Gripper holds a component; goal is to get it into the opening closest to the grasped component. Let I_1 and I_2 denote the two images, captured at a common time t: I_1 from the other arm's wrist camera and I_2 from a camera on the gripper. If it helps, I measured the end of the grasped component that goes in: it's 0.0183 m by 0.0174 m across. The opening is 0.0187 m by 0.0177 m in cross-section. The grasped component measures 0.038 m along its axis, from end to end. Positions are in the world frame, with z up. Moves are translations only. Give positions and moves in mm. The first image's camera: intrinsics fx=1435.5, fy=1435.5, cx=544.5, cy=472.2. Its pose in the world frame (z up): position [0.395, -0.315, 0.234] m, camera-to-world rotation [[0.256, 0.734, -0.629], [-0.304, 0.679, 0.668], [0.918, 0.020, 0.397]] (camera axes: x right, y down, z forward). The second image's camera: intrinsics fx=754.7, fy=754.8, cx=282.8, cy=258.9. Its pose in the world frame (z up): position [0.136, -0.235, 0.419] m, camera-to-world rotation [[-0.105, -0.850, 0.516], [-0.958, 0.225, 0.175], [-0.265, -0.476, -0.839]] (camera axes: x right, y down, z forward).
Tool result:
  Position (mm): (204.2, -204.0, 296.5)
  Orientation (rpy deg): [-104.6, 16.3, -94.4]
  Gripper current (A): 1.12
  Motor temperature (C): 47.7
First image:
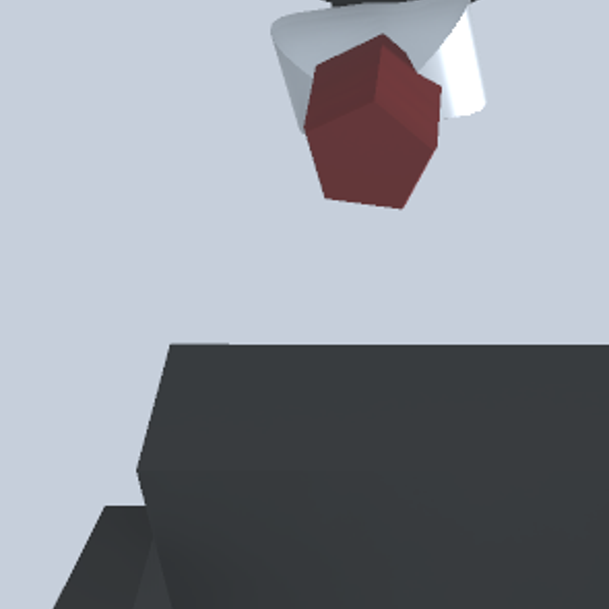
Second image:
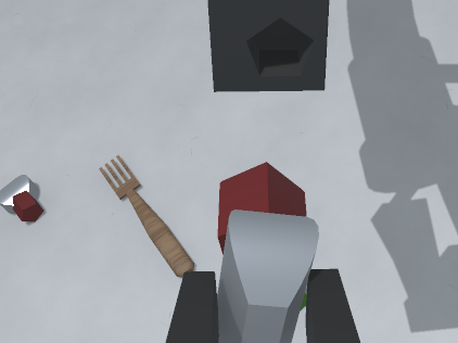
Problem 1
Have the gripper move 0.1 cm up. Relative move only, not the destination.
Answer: (0.0, 0.0, 1.0)
